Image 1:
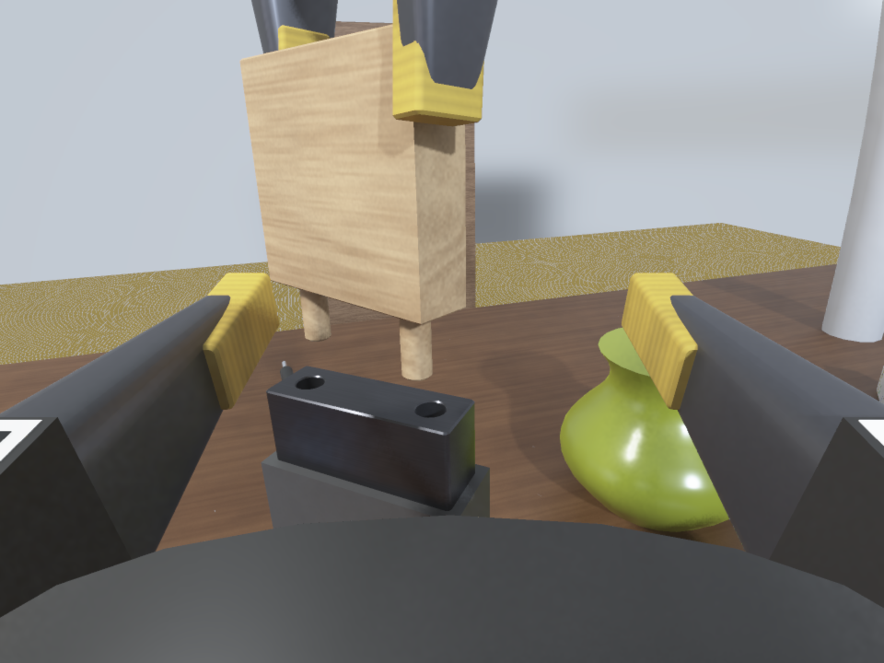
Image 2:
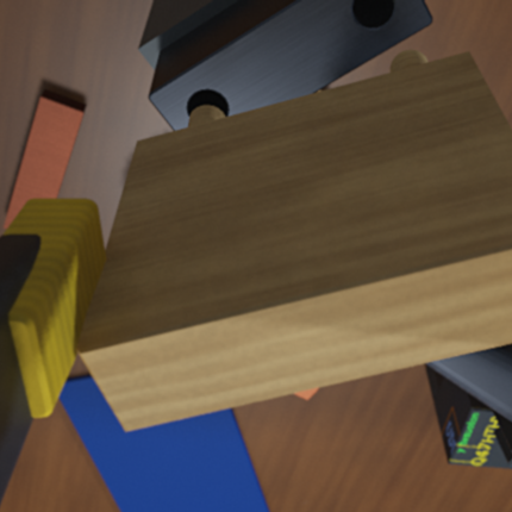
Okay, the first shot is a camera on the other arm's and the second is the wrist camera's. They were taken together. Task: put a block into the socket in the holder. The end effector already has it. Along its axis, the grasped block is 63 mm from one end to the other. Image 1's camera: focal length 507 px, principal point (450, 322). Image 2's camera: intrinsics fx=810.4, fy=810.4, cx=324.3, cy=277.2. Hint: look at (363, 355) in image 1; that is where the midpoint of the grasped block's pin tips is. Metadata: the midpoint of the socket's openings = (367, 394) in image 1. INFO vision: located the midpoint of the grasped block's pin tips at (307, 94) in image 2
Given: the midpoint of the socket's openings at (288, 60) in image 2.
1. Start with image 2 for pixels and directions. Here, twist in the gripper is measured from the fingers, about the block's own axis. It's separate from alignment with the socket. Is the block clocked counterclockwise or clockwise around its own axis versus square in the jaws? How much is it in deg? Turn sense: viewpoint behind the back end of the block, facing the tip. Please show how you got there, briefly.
Across its tip, its midline runs from (190, 126) to (427, 62)
Square in the fingers, that would run from (183, 97) to (428, 91)
So it's rolled about 15° counterclockwise
So: Counterclockwise, 15°

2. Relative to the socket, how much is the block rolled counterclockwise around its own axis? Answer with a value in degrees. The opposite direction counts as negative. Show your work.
Across its tip, its midline runs from (190, 126) to (427, 62)
Matched to the socket, that would run from (206, 153) to (415, 30)
So it's rolled about 16° clockwise
So: -16

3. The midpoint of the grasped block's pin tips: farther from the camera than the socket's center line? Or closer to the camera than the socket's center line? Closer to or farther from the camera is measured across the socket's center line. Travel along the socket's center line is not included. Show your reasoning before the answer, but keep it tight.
Image 2: tip at (307, 94), socket at (288, 60)
Image 1: tip at (363, 355), socket at (367, 394)
Let g be the gap along the axis, d the offset away from image 2's camera, and s the offset to the right in image 2
s ≈ 2.7 mm
In image 2 it looks 5.7 mm out along the axis: 0.38 g + 0.93 d - 0.02 s = 5.7
In image 1 it looks 9.1 mm out along the axis: 0.88 g - 0.22 d - 0.42 s = 9.1
Solving: g = 12.0 mm, d = 1.3 mm
So: Farther

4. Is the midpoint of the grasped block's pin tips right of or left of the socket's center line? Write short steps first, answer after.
Tip at (307, 94), socket at (288, 60)
Gap along the axis ≈ 11.9 mm
Pushed straight in, it lands at (303, 66)
Its miss has a component of 15.1 px right
Scale that way ≈ 5.66 px/mm
Offset = 15.1 / 5.66 = 2.7 mm
So: Right

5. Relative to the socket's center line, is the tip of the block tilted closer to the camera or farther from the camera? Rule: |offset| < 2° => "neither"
neither

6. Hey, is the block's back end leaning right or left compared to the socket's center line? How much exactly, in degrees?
Left, 1°
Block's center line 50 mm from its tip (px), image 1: (344, 119)
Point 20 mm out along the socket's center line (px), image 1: (360, 317)
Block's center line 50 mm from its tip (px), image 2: (323, 270)
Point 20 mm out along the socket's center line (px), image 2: (291, 109)
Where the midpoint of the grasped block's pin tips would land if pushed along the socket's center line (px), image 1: (367, 400)

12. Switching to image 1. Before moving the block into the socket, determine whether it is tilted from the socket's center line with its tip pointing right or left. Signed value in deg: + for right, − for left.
-1
